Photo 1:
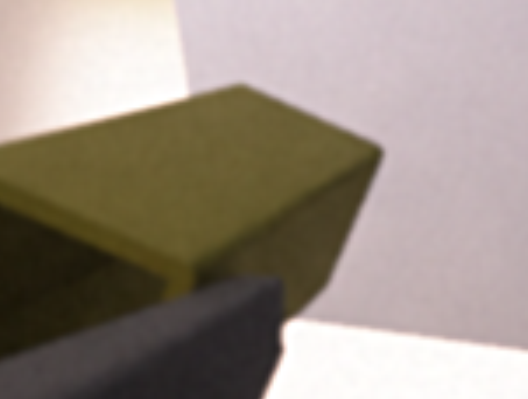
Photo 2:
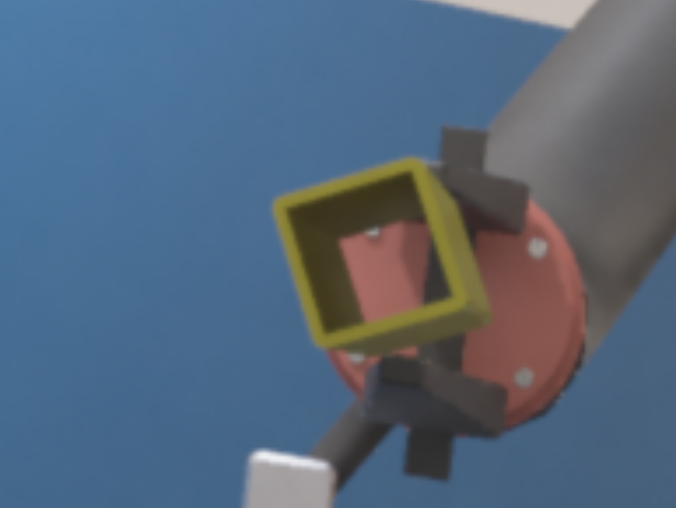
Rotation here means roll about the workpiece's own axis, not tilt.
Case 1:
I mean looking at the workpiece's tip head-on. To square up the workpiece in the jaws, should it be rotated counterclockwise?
No
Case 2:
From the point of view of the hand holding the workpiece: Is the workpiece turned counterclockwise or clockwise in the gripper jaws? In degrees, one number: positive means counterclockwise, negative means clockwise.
-24
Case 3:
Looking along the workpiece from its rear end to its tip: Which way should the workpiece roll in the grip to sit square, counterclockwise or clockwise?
Counterclockwise
